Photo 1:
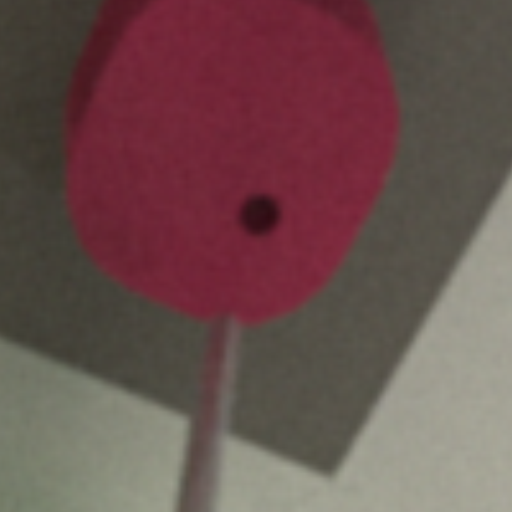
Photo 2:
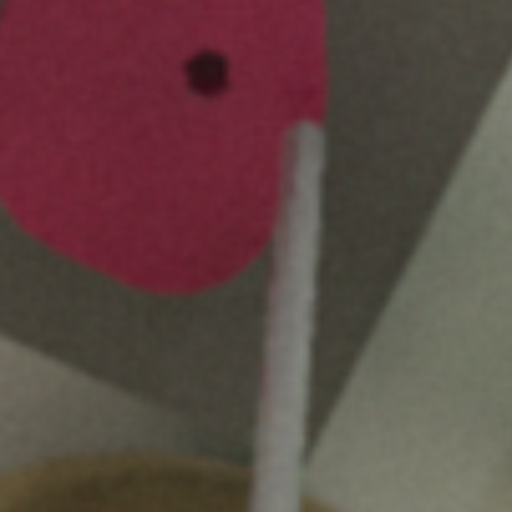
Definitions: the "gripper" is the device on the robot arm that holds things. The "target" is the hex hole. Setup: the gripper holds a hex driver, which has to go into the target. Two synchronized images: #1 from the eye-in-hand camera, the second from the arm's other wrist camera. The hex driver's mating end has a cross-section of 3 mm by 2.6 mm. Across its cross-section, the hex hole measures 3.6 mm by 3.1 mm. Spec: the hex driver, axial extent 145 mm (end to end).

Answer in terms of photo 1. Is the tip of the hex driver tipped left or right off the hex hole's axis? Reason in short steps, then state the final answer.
Tip at [222, 329]
20 mm back along its center line: [205, 447]
If it were straight, that would be at [240, 459]
The difference has a component of 32.3 px left
At about 13.43 px/mm, that's 32.3 / 13.43 = 2.4 mm
Its tail end leans asin(2.4 / 20) = 7° that way, so its tip points right
Answer: Right
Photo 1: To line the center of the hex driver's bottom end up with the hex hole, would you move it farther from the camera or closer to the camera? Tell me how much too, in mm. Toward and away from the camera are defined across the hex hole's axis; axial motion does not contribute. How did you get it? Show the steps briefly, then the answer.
Photo 1: tip at [222, 329], hex hole at [259, 216]
Photo 2: tip at [303, 139], hex hole at [207, 75]
Let g be the gap along the axis, d the offset away from photo 1's camera, and s the offset to the right in photo 1
s ≈ -4.2 mm
In photo 1 it looks 7.3 mm out along the axis: 0.42 g + 0.91 d + 0.02 s = 7.3
In photo 2 it looks 7.2 mm across the axis (right is positive): 0.97 d - 0.26 s = 7.2
Solving: g = 3.9 mm, d = 6.3 mm
Answer: 6.3 mm closer
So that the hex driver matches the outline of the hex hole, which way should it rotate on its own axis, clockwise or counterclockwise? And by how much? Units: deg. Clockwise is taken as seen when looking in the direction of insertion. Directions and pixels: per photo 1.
Unclear from this view: probably between 11° clockwise and 18° counterclockwise. A closer look or another angle would help.
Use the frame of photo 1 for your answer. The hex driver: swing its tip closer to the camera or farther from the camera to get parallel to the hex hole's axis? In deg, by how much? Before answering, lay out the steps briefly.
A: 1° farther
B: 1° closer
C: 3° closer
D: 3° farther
If it were straight, the hex driver would be seen about 27° from end-on
It's seen about 24° from end-on
Its tail end leans 27 - 24 = 3° closer to the camera, so its tip points farther from the camera
Answer: C
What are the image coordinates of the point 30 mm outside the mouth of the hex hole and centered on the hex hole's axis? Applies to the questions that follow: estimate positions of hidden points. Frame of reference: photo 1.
[291, 409]
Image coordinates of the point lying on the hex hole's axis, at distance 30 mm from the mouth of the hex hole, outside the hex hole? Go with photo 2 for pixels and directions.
[198, 256]
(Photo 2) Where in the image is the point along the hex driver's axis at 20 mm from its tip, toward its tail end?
[290, 300]
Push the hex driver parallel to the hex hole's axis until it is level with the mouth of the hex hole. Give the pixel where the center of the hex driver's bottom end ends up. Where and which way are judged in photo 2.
[303, 118]
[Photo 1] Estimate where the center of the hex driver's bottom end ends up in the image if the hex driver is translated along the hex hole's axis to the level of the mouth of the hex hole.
[219, 306]
